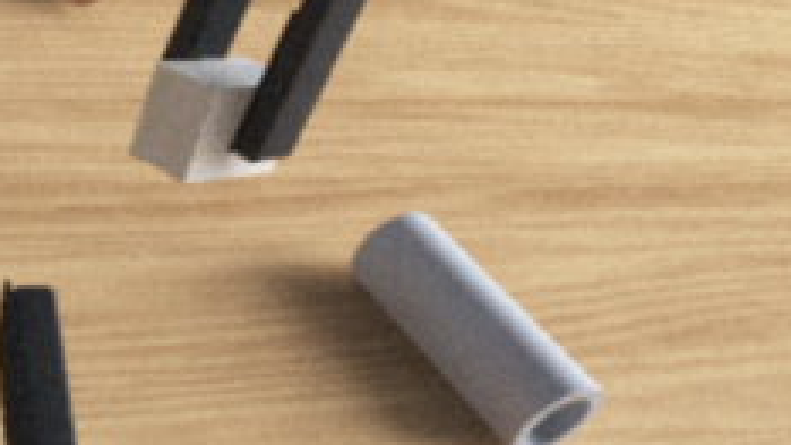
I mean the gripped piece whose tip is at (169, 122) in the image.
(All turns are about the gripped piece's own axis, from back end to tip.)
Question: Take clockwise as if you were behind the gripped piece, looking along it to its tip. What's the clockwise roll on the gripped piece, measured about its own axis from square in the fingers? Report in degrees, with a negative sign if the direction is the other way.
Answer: +6
